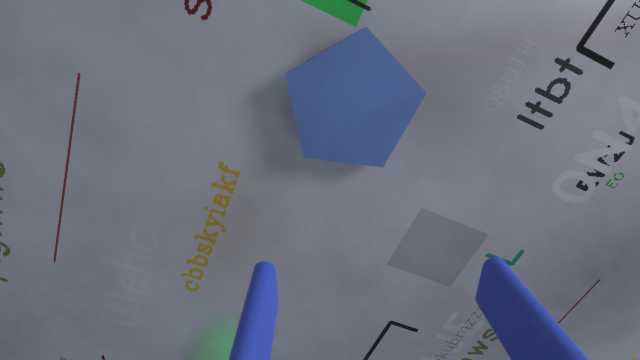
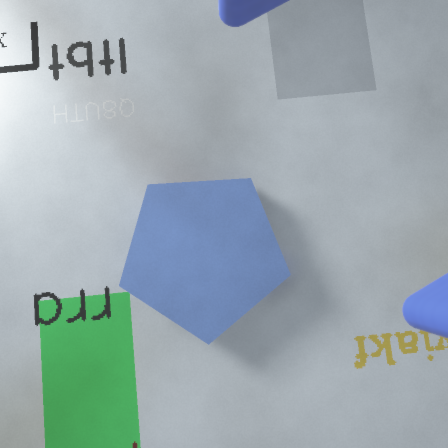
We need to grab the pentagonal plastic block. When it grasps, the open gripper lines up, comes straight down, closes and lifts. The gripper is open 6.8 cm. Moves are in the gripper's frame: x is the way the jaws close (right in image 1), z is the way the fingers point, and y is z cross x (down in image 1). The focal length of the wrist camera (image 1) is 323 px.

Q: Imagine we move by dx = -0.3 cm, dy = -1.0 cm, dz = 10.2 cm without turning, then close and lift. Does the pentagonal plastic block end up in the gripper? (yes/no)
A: yes

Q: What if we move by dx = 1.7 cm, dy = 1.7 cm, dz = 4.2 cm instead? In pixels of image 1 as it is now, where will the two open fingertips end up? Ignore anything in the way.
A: (324, 249) and (465, 247)
